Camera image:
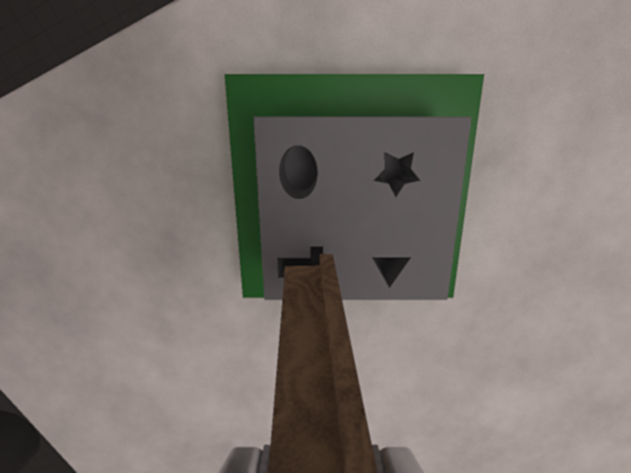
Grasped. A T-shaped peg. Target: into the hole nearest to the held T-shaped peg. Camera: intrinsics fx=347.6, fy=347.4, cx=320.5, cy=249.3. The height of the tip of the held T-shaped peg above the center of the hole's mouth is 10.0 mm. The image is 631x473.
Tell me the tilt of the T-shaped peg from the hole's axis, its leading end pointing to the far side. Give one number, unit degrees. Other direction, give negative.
-5
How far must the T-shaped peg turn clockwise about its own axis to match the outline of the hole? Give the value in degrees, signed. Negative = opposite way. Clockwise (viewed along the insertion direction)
0
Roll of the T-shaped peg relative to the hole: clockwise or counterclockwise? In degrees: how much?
0 deg
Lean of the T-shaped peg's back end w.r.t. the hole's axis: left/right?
right
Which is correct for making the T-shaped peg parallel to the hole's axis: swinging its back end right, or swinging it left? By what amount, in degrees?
4 deg left
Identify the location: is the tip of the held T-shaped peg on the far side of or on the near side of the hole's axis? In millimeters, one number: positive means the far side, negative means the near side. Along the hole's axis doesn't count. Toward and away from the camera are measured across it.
-0.7
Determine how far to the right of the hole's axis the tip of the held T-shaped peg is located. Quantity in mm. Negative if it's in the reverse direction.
4.4
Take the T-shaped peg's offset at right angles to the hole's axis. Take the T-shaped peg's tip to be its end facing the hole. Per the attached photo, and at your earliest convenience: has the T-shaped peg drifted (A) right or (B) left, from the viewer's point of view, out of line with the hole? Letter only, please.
A
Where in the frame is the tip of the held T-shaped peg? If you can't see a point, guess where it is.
x=309, y=275
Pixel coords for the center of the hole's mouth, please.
x=300, y=267
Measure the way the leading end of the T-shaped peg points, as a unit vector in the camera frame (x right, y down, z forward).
[-0.06, -0.41, 0.91]
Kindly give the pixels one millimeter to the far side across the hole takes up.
1.9
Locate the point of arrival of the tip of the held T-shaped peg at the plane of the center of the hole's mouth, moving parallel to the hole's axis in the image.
x=309, y=267
